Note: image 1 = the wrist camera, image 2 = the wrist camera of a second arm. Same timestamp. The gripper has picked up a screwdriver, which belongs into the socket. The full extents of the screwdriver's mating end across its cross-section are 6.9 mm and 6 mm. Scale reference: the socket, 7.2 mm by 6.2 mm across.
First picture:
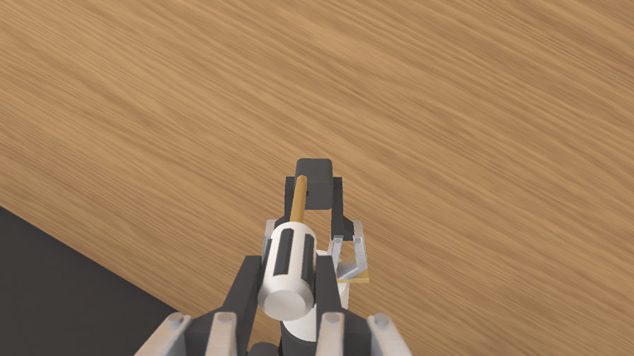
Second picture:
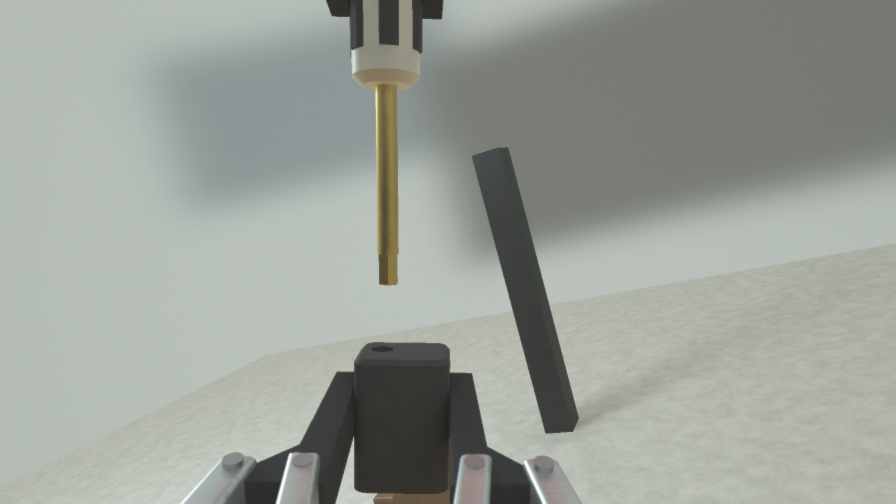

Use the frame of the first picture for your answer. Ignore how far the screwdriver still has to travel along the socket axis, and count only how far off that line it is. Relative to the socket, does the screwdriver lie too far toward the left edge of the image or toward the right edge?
It lies too far toward the left edge.
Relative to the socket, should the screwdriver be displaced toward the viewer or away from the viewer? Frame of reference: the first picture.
Away from the viewer
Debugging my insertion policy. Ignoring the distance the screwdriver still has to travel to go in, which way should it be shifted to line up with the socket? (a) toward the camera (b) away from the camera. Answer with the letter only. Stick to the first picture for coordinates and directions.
b
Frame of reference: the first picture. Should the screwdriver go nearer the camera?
No
